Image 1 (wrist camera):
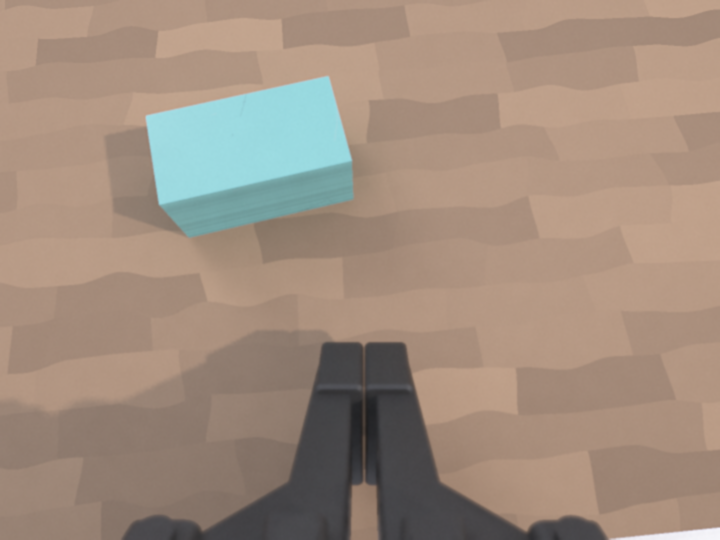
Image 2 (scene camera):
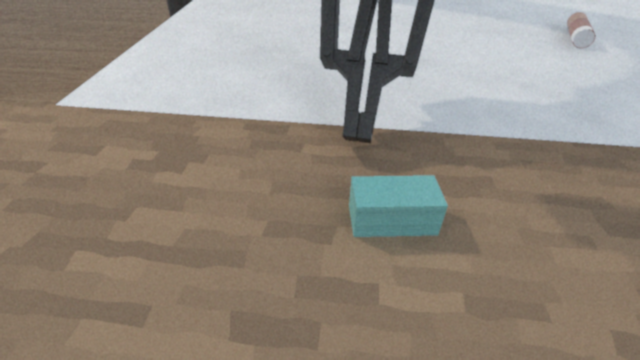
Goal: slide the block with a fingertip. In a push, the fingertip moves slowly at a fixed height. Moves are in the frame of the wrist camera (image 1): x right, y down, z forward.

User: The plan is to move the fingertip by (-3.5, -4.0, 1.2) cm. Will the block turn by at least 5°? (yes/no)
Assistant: yes
